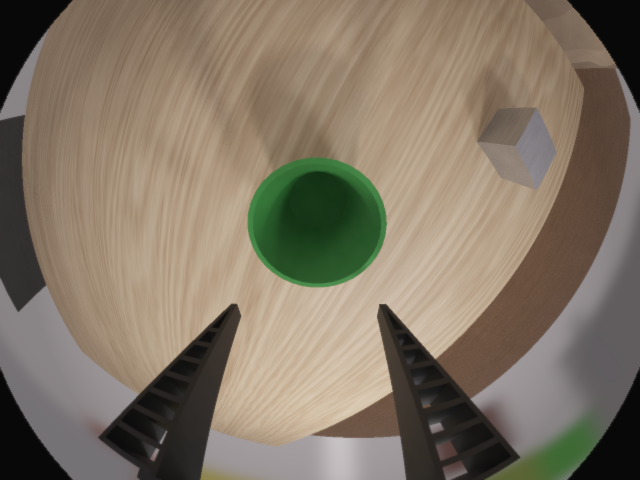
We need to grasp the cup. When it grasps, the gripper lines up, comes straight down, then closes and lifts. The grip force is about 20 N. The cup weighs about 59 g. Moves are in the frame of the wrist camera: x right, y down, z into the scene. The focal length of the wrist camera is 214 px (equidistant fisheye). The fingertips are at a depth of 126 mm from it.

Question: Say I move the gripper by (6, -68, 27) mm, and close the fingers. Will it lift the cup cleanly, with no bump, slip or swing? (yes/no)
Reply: yes

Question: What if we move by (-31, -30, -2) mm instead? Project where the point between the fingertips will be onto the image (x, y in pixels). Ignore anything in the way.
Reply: (255, 264)

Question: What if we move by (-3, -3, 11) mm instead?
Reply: (302, 302)

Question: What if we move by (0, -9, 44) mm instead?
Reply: (310, 283)

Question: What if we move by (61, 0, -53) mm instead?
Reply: (445, 344)

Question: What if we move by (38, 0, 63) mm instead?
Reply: (352, 289)

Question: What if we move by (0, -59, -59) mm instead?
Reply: (295, 194)

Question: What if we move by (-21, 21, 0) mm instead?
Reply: (274, 341)

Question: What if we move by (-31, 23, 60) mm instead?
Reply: (277, 313)
